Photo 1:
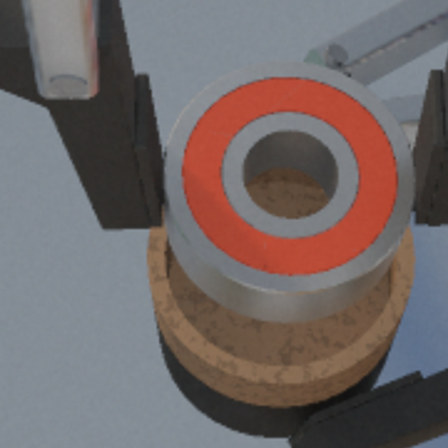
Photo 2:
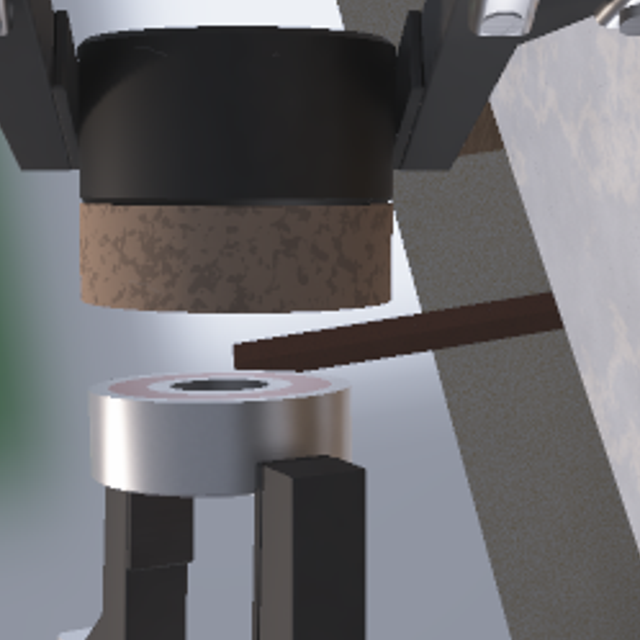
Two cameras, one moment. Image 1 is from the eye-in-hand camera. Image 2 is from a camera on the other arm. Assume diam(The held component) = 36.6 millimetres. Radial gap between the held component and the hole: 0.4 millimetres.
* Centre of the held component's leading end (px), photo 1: (284, 209)
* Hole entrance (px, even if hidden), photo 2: (235, 298)
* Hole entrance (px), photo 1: (281, 255)
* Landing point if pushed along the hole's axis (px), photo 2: (219, 298)
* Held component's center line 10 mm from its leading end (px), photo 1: (289, 180)

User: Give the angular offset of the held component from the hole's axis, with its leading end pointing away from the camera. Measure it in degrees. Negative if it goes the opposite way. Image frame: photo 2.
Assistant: +2
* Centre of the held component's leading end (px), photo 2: (219, 385)
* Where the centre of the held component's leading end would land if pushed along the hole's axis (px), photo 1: (281, 240)
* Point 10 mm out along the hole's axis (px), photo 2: (235, 369)
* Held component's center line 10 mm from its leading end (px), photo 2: (221, 455)

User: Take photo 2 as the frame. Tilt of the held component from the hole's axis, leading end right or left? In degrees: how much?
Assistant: Left, 1 degree
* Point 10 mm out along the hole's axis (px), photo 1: (283, 230)
